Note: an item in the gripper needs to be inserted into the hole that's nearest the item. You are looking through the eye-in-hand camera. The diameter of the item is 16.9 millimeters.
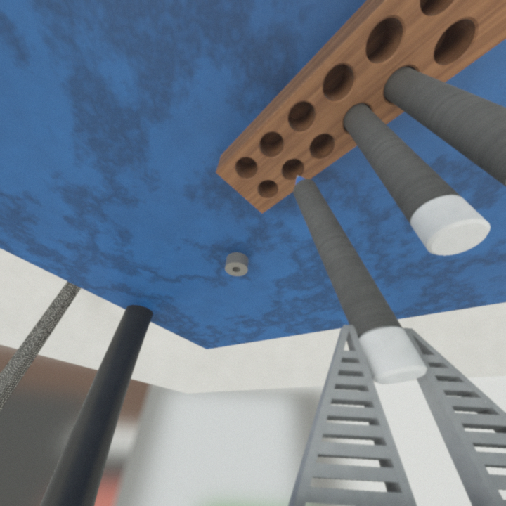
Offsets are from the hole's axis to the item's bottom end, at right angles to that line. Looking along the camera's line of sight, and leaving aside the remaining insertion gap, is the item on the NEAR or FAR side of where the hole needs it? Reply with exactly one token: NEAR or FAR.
FAR
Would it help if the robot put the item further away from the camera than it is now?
No
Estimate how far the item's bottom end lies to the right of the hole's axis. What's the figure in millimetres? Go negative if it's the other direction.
3
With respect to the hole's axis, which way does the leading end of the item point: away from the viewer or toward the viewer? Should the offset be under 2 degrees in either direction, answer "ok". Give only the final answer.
ok
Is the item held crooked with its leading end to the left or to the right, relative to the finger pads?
Left
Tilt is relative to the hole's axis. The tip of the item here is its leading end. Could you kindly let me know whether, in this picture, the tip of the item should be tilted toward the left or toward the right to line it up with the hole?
The tip should be tilted toward the right.
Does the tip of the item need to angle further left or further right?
Further right
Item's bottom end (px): [297, 176]
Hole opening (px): [292, 170]
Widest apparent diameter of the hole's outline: 23 px
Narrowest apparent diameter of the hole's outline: 20 px
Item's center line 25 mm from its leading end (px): [305, 191]
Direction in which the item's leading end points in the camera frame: [-0.08, -0.71, 0.70]
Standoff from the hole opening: 8 mm
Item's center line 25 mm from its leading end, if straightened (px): [301, 193]
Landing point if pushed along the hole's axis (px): [296, 171]
